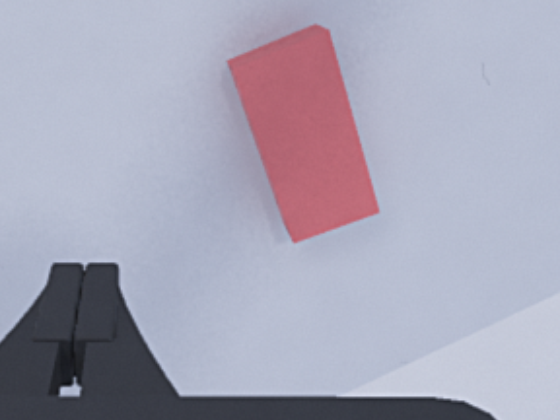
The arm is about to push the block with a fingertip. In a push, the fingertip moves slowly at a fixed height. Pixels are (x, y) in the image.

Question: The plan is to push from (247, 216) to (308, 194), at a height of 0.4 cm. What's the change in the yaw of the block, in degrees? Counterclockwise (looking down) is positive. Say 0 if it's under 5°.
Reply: 24
